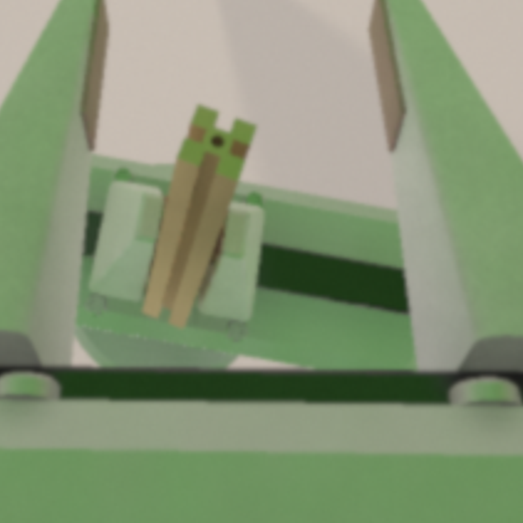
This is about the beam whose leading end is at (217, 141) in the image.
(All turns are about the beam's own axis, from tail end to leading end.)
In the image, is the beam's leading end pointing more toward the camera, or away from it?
toward
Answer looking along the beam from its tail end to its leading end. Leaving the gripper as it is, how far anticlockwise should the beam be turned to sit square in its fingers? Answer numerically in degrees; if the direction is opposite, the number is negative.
-11
